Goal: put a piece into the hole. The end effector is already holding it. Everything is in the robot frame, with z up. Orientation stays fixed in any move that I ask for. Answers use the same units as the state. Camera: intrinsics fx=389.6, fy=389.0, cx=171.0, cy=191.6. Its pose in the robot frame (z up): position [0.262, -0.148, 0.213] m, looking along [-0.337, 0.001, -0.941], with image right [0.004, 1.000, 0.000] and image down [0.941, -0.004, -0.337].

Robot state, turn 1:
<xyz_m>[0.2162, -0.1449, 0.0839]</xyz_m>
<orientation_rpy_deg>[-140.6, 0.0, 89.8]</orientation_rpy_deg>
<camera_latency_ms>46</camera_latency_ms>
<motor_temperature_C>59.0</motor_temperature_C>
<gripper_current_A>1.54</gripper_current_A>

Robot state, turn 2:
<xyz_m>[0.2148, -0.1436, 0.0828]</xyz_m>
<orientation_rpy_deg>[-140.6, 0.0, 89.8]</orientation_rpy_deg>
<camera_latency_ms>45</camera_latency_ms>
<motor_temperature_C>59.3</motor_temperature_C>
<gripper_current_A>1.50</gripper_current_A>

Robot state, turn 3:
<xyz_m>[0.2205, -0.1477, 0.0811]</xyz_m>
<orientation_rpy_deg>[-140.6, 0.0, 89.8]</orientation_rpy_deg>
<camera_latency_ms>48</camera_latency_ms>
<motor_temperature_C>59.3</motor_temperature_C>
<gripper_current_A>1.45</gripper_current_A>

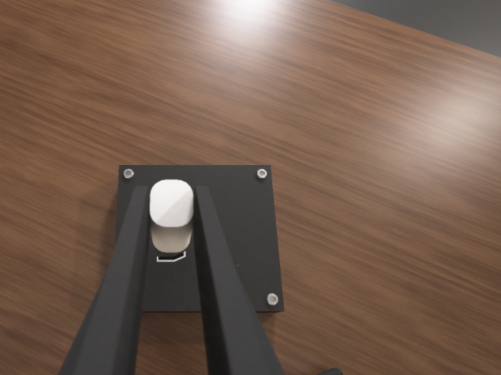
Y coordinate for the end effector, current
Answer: -0.1477
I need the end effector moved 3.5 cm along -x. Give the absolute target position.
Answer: [0.1855, -0.1477, 0.0811]
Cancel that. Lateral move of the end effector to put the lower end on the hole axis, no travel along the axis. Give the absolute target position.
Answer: [0.2180, -0.1477, 0.0811]
